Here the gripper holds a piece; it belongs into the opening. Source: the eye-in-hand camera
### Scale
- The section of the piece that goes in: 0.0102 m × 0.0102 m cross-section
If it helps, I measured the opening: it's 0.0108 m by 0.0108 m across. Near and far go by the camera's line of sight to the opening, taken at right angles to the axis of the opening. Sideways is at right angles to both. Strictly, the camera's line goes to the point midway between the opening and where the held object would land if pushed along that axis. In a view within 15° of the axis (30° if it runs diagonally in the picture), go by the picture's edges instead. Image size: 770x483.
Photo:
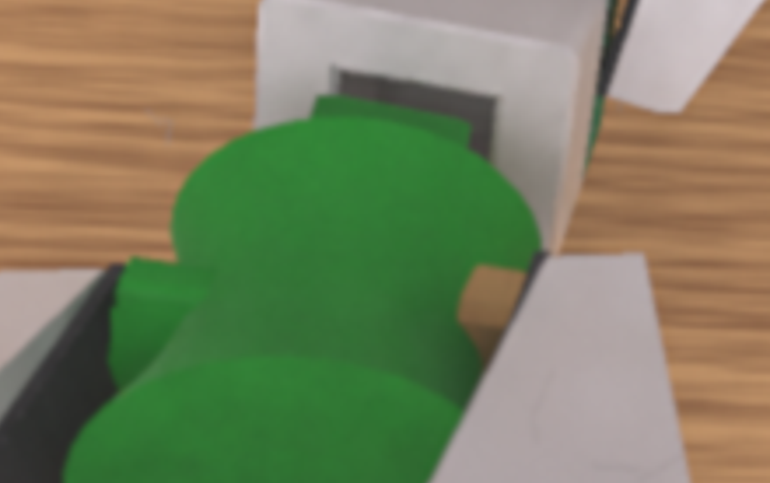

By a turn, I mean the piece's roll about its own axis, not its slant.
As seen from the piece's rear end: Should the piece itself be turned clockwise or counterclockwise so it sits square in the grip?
counterclockwise
